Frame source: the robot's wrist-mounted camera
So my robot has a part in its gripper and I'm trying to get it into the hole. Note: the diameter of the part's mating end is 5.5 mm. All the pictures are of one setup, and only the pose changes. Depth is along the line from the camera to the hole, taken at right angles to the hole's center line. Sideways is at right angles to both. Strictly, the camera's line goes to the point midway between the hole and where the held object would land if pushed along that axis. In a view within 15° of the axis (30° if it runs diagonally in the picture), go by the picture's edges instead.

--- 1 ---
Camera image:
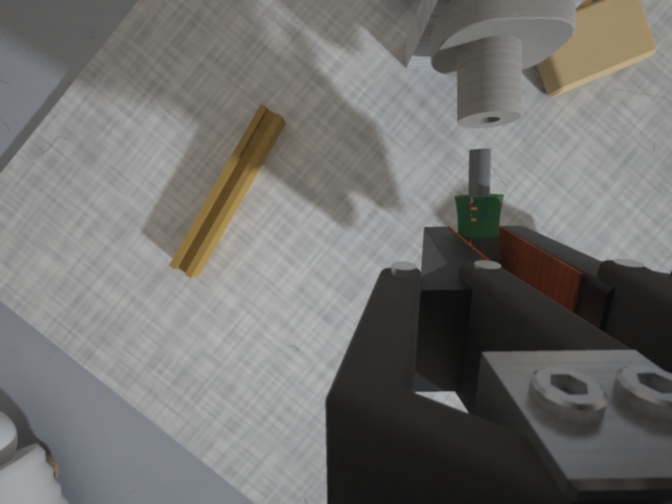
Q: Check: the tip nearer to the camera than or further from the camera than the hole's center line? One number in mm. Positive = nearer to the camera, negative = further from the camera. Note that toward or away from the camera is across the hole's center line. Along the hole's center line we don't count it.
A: +3.4

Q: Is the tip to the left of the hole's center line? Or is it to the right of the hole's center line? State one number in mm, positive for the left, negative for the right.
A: +2.0

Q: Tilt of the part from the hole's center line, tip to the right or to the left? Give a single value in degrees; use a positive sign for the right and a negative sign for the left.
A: +1

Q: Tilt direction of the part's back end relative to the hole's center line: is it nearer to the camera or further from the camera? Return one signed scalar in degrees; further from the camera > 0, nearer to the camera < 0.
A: +9
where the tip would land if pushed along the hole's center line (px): (480, 117)
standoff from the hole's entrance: 8.1 mm

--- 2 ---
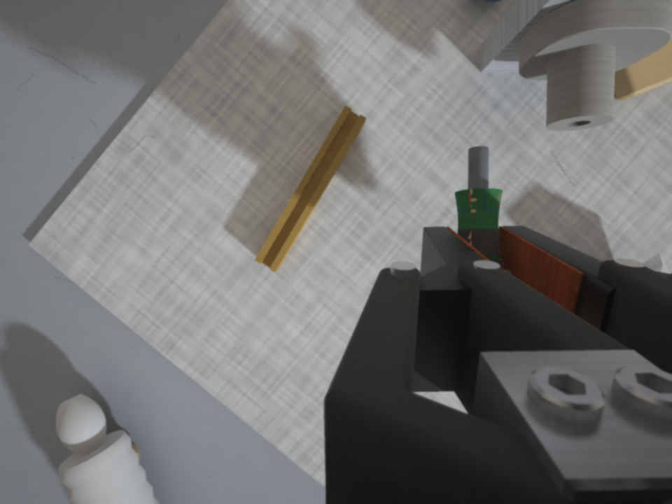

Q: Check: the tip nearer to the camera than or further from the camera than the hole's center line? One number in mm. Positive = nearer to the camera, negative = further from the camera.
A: +14.1

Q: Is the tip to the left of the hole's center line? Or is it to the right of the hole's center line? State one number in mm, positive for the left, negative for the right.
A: +24.8

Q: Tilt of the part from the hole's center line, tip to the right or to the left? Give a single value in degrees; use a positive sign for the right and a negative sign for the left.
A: 0

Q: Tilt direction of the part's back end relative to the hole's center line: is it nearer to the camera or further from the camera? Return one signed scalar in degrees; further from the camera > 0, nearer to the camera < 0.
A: -3
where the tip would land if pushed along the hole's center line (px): (478, 123)
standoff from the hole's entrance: 6.9 mm

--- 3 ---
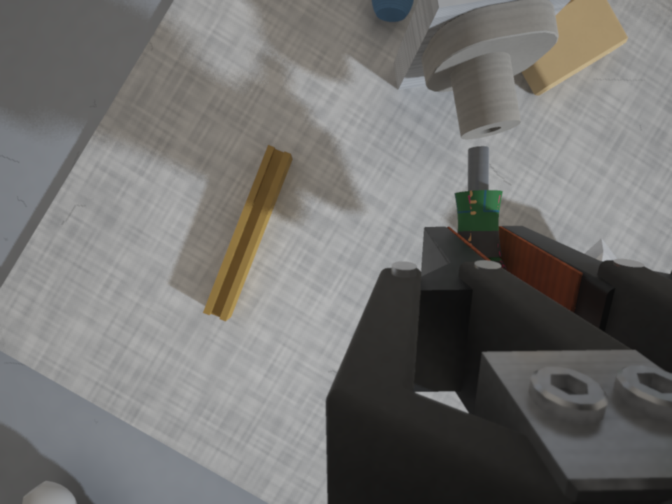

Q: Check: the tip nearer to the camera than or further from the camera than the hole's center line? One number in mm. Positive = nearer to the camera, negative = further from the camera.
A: +5.6

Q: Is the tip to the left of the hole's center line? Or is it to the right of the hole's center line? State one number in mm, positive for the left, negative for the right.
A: +3.7

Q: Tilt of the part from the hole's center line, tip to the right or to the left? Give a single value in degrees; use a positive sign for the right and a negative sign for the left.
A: +9
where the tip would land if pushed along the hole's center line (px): (475, 130)
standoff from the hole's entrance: 5.0 mm

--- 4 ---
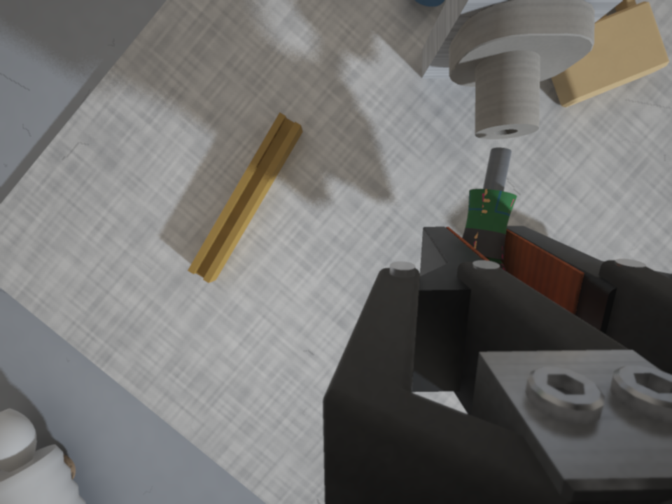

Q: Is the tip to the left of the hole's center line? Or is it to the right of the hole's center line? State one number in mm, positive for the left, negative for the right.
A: +1.1

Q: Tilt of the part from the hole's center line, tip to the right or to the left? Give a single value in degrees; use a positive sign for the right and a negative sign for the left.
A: +10

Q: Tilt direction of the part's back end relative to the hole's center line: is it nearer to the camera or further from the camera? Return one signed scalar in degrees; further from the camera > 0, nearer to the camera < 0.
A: -5
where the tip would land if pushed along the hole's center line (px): (501, 132)
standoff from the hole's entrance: 4.8 mm

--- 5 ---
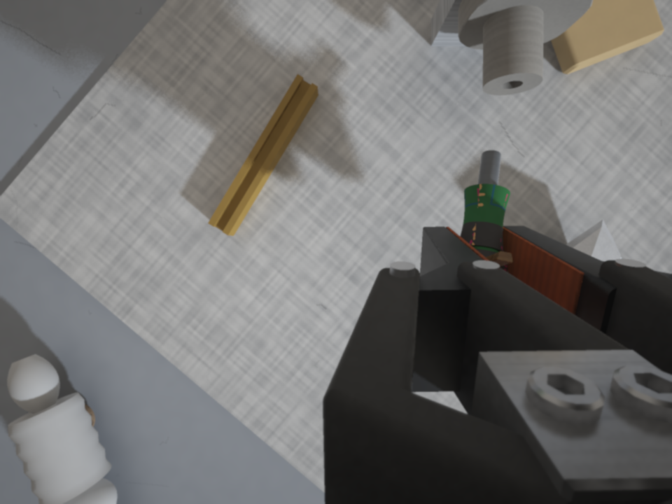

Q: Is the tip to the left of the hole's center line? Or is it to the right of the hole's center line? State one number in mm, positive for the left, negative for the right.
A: +5.4

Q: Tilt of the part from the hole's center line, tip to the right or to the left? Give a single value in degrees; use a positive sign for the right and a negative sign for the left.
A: +5

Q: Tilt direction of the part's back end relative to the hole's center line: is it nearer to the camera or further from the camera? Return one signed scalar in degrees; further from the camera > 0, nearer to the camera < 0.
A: -16
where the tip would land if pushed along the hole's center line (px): (491, 85)
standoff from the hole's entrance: 20.1 mm

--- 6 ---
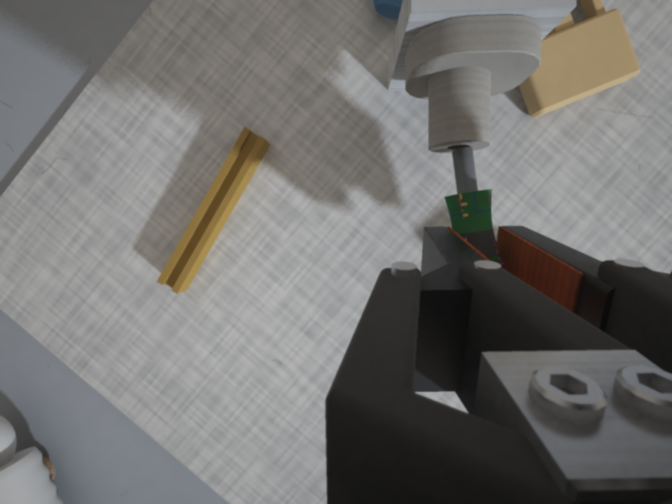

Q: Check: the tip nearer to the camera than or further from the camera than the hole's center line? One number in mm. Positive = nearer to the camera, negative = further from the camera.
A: -1.1

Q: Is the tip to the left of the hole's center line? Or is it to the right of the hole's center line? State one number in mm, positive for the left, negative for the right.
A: -1.0

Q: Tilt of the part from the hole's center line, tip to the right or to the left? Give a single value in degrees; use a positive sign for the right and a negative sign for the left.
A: -7

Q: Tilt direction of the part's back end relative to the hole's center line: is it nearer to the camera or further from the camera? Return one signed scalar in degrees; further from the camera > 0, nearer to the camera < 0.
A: +3
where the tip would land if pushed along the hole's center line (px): (462, 147)
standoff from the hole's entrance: 0.5 mm

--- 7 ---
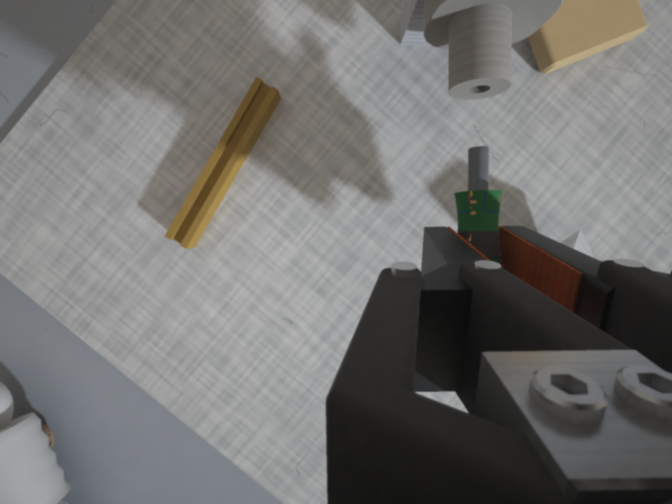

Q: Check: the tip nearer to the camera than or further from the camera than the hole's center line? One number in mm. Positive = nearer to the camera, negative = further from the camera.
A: 0.0

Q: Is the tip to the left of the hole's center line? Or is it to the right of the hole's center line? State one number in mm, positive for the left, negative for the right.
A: 0.0

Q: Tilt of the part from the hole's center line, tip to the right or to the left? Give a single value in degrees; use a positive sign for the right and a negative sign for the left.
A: 0

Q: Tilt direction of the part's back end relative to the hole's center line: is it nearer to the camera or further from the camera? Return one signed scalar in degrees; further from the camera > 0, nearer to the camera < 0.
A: 0
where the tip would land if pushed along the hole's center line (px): (478, 89)
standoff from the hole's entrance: 15.8 mm
